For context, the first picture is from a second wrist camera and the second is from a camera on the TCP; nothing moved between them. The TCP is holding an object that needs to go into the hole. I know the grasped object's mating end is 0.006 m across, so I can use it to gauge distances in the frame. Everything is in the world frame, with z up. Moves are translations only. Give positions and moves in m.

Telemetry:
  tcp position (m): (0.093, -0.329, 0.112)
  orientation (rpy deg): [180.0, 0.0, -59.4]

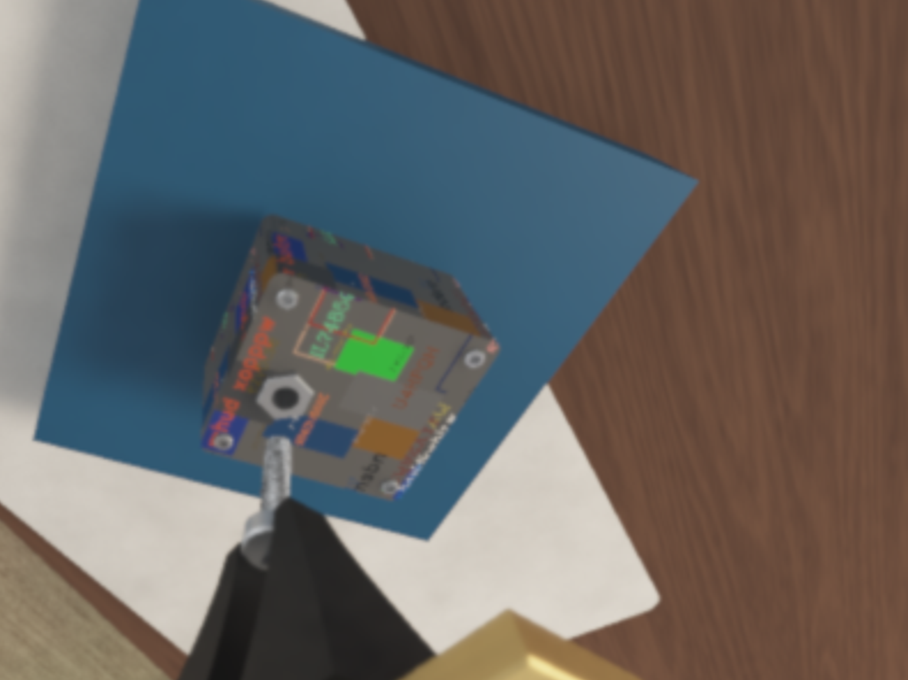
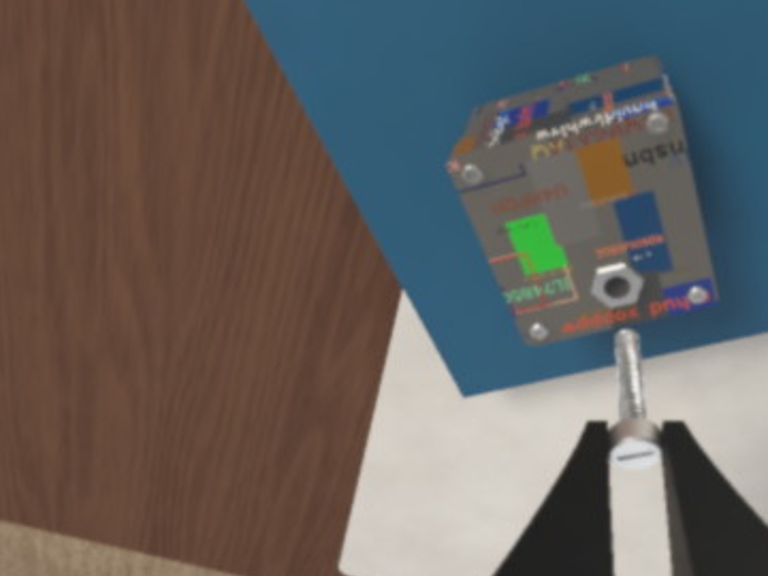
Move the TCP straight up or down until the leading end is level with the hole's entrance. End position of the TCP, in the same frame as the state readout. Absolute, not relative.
(0.093, -0.329, 0.093)

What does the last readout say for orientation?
[180.0, 0.0, -59.4]

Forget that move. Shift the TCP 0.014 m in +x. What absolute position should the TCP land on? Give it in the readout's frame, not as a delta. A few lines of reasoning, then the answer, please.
Now at (0.093, -0.329, 0.112)
Move by (0.014, 0.000, 0.000)
x: 0.093 + 0.014 = 0.107
y: -0.329 + 0.000 = -0.329
z: 0.112 + 0.000 = 0.112
Final answer: (0.107, -0.329, 0.112)
